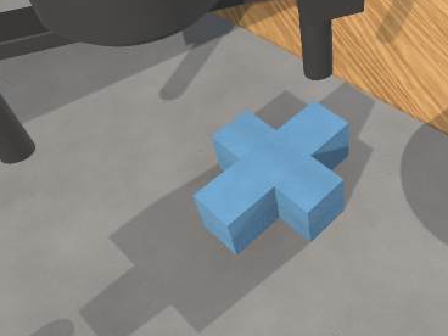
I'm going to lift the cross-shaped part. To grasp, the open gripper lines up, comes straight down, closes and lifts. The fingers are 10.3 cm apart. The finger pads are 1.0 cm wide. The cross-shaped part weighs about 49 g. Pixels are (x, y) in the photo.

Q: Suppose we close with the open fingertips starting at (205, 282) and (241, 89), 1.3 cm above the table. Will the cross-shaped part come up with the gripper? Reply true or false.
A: false
